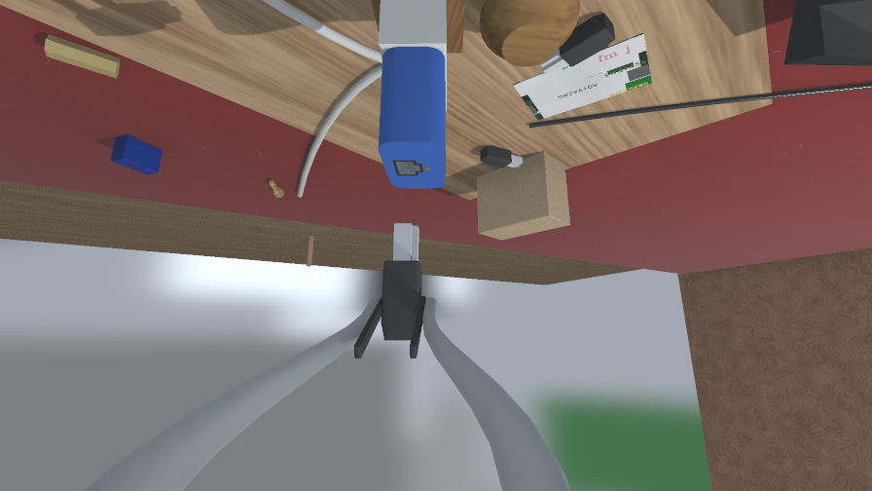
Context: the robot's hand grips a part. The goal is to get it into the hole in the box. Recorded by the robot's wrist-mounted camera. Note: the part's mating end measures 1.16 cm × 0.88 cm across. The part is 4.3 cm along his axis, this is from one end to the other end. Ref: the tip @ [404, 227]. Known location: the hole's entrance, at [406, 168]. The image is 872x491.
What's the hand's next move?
It's lined up and straight, so push it straight in.
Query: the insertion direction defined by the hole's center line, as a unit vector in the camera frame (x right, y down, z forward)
[0.00, -0.97, 0.25]
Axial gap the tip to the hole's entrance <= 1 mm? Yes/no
No
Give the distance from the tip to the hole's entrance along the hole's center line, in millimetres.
25.5 mm
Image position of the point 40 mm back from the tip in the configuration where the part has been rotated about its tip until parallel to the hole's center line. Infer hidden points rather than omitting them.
[401, 330]
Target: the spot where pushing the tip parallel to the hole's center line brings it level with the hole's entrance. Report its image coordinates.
[406, 168]
